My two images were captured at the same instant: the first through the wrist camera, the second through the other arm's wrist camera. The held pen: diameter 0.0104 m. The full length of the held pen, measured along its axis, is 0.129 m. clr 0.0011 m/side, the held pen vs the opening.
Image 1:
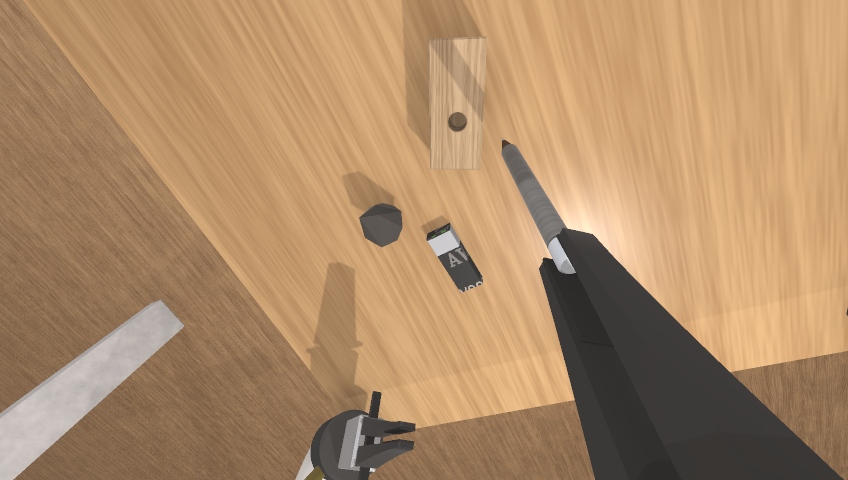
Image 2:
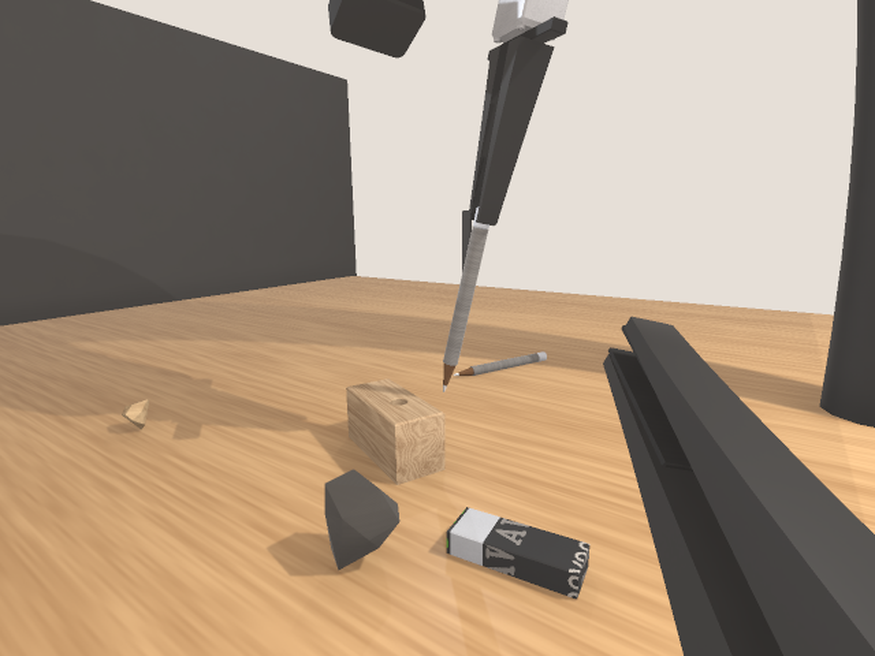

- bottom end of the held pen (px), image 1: x=502, y=138
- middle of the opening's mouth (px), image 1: x=457, y=122
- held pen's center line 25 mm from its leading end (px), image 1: x=510, y=153
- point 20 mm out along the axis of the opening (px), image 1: x=455, y=126
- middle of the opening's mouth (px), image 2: x=398, y=401
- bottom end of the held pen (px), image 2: x=443, y=392
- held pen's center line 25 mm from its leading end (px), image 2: x=450, y=359
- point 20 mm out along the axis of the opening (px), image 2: x=397, y=374
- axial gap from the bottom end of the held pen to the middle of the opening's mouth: 4.1 mm
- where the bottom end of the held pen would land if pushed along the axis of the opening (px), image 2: x=443, y=397
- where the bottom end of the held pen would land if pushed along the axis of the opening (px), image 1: x=502, y=137
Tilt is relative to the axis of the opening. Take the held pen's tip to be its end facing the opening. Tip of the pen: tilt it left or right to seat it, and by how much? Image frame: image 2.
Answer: Right by 12°
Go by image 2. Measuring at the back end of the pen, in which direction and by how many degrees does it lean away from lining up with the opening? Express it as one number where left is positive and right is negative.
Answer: -12°
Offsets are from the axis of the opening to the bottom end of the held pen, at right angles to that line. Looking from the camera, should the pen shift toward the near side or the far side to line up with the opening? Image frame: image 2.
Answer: Near side
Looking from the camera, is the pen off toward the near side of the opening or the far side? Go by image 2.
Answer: Far side
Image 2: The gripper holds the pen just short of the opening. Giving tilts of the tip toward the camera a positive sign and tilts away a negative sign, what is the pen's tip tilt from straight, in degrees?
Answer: -5°
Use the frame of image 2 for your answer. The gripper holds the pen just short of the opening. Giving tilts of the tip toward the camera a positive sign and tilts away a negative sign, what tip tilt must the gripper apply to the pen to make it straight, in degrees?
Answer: +5°
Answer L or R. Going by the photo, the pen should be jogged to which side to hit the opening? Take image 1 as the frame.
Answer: L
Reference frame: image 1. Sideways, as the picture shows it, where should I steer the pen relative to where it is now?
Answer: Further left
